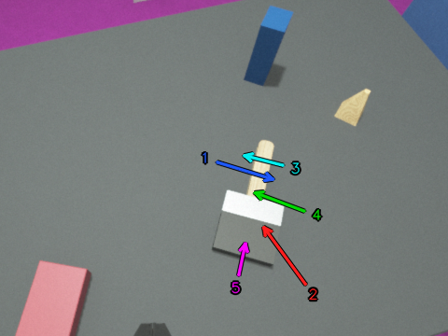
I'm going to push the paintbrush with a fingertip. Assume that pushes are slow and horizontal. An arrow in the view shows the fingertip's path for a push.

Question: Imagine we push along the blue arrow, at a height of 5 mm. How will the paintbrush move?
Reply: It slides, and turns clockwise by about 25° (seen from above).
